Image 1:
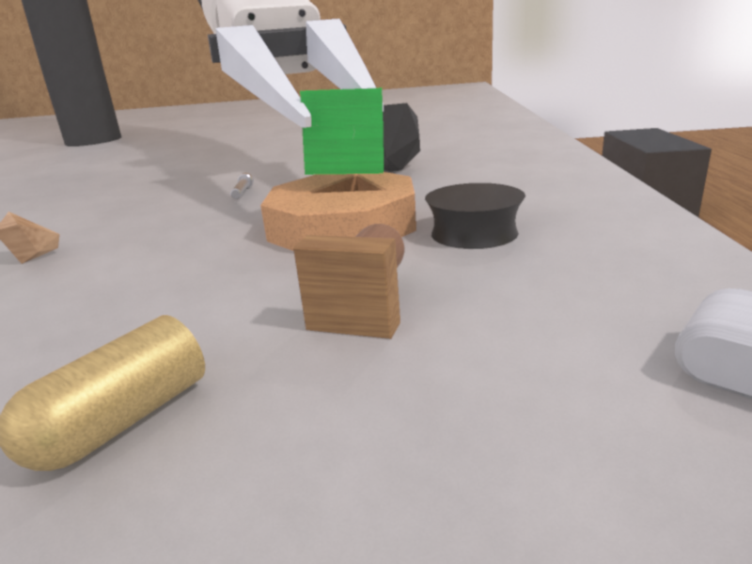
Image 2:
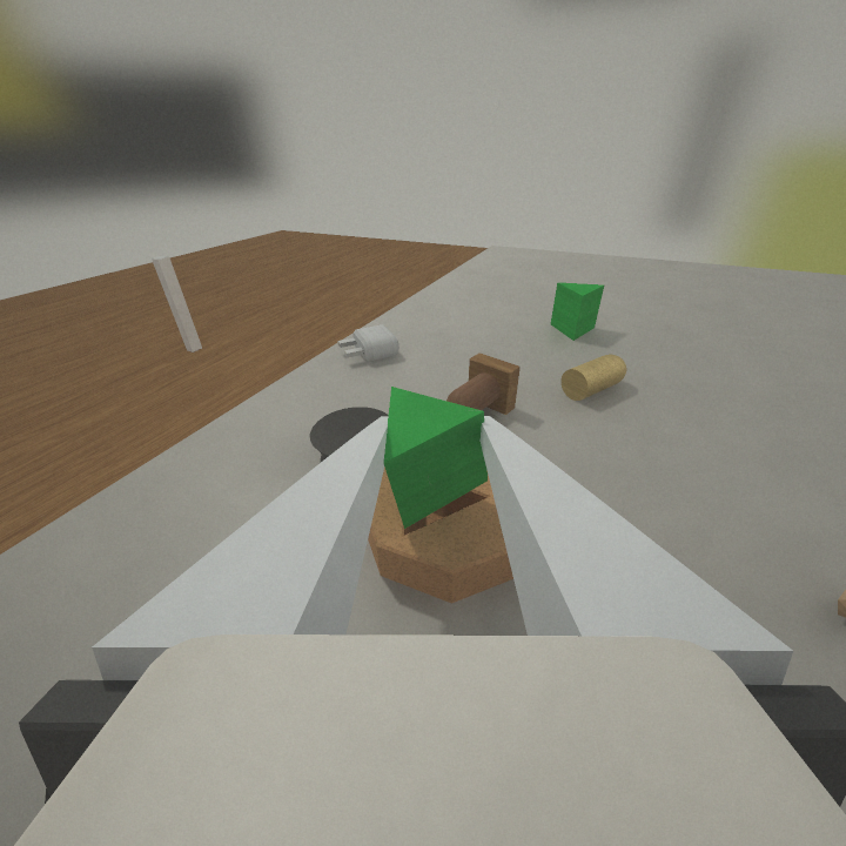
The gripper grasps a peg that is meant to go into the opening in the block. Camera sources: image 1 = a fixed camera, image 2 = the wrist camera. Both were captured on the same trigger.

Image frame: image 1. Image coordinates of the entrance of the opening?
(349, 185)

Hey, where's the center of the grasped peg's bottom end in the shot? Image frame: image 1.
(348, 172)

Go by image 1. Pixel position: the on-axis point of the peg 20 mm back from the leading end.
(346, 134)

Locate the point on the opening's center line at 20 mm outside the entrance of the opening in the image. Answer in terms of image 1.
(345, 148)

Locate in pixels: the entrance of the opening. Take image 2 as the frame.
(433, 496)

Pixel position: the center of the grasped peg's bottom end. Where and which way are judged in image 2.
(433, 485)

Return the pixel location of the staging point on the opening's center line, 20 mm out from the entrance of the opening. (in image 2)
(433, 463)

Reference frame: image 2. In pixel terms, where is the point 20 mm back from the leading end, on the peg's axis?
(427, 455)

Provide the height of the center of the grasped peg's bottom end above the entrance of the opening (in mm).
6.9 mm

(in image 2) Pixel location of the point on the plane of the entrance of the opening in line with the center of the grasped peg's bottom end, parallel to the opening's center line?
(433, 496)

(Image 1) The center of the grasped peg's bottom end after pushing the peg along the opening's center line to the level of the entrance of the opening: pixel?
(349, 185)

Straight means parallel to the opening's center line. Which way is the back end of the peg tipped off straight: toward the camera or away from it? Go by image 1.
The back end is tipped away from the camera.

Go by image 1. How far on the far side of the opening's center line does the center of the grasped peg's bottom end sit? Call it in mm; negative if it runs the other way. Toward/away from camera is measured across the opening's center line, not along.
0.0

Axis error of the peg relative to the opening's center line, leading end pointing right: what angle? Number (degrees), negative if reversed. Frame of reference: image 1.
-4

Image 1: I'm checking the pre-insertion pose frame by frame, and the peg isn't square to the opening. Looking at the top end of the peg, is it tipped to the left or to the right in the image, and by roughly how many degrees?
To the right, about 4°

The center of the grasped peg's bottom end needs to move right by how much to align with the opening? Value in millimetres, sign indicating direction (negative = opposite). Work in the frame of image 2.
0.1

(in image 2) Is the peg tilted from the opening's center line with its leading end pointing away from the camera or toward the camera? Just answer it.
Away

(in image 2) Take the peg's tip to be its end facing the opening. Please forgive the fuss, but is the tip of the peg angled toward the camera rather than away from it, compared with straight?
No

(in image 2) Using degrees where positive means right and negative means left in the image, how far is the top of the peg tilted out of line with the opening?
-7°

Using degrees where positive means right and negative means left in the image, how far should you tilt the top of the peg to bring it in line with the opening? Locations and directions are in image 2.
7°
